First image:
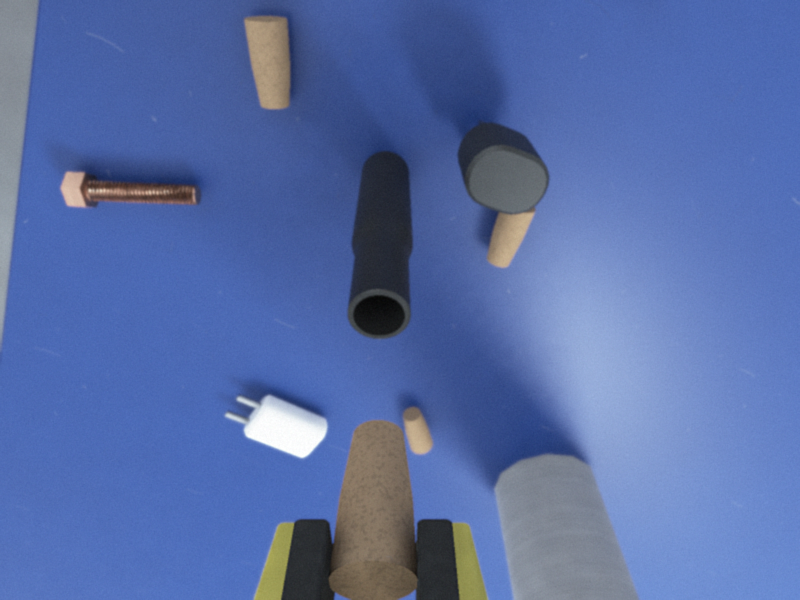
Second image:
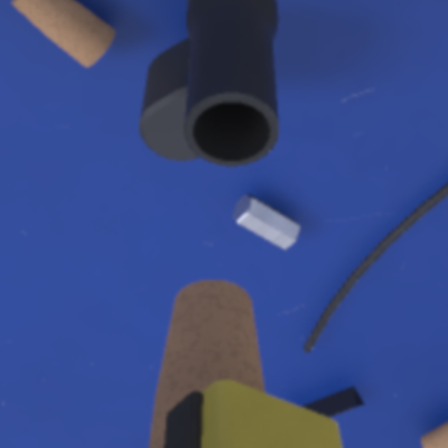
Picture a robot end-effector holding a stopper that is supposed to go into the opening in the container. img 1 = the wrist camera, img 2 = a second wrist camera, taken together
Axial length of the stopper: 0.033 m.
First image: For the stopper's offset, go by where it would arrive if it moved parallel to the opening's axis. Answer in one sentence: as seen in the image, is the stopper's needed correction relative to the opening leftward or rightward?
Its needed correction is leftward.
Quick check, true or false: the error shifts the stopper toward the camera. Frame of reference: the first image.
False
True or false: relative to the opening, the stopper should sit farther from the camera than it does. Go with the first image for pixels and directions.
False
